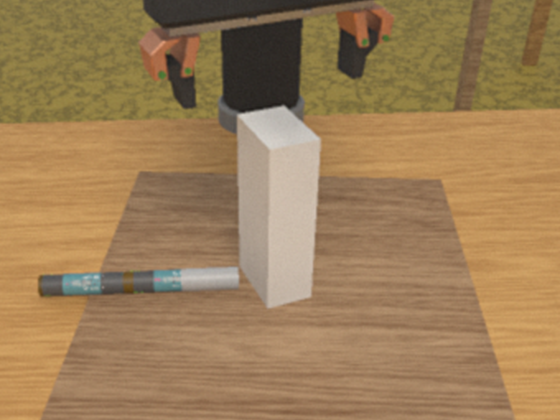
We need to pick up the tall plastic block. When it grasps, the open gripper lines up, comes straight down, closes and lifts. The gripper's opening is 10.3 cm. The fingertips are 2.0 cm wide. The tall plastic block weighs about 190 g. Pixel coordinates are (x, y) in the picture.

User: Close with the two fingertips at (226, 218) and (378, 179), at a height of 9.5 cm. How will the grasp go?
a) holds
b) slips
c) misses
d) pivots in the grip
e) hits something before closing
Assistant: c
